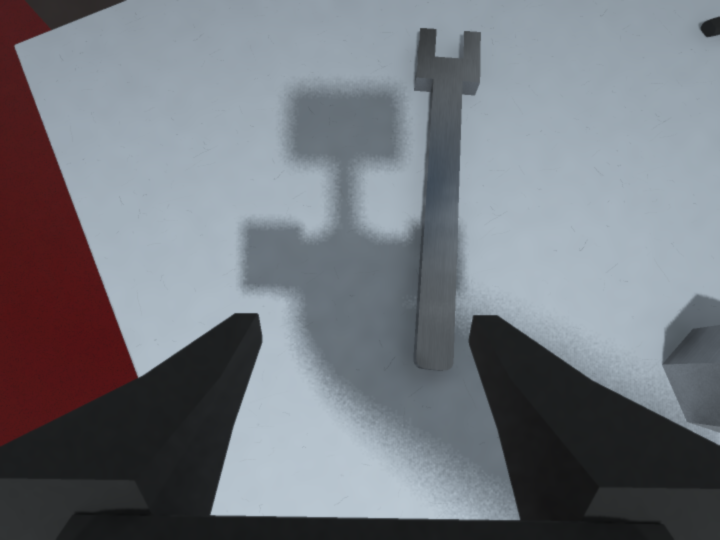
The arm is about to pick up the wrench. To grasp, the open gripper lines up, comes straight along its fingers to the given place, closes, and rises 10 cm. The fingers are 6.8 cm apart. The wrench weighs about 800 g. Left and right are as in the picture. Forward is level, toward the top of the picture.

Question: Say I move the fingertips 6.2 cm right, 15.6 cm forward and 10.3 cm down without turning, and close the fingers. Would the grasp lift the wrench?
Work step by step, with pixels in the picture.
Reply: Open fingertips: (402, 132) and (495, 132)
Their height above the table: 2.3 cm
Way in: clear.
Between the pads: nothing. They close 0.7 cm to the side of it.
Answer: No.

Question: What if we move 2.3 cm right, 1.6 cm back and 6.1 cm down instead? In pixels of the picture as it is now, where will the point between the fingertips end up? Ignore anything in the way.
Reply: (412, 377)

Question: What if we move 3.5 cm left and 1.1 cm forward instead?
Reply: (259, 294)

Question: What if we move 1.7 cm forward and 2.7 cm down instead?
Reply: (365, 295)

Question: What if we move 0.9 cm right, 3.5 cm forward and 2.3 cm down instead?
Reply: (385, 248)

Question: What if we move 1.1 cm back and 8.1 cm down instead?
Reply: (365, 367)

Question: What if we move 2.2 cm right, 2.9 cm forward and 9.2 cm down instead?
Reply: (401, 298)

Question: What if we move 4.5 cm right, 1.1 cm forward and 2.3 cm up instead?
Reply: (532, 273)

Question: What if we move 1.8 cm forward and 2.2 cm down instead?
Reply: (365, 288)
